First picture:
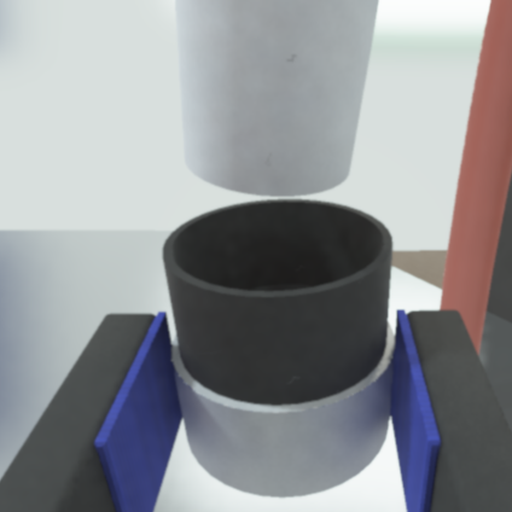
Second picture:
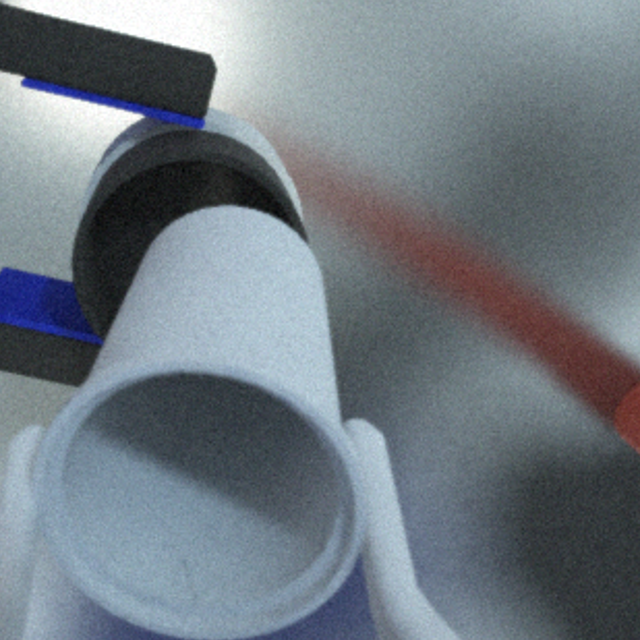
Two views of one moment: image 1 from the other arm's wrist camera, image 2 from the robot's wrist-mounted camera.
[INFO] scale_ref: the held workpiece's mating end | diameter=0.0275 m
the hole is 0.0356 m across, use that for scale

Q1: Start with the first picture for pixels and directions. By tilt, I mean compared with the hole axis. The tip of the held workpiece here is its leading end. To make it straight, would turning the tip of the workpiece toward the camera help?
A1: Yes
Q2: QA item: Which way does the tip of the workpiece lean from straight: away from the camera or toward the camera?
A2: The tip leans 6° away from the camera.
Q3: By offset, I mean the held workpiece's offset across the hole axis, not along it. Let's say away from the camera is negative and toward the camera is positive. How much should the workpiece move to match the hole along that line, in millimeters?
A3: +6 mm
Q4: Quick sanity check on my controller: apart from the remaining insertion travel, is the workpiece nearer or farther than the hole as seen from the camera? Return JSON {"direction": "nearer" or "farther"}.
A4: {"direction": "farther"}
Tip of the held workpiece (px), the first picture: (268, 160)
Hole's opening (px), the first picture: (278, 238)
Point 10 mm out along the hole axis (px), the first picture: (275, 181)
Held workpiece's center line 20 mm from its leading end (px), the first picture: (276, 30)
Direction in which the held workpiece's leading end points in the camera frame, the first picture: [-0.10, 0.81, 0.58]
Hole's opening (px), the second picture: (191, 268)
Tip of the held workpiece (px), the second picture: (229, 293)
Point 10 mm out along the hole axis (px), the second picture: (191, 289)
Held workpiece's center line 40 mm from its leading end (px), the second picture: (203, 461)
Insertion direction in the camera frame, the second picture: [0.00, -0.22, 0.97]
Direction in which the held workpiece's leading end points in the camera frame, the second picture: [0.11, -0.32, 0.94]
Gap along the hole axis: 12 mm
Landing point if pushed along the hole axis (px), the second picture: (226, 267)
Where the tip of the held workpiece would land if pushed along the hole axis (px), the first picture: (272, 226)
